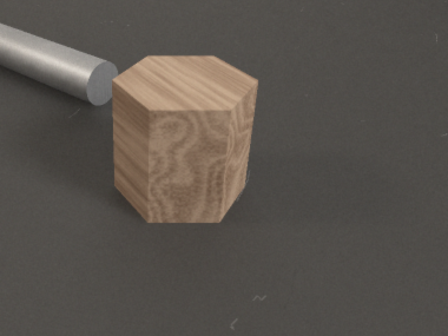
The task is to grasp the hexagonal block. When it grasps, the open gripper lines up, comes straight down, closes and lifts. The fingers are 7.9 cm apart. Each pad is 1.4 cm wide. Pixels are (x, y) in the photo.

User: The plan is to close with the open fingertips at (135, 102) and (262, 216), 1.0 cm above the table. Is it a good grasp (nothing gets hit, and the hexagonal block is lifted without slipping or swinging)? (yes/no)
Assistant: yes
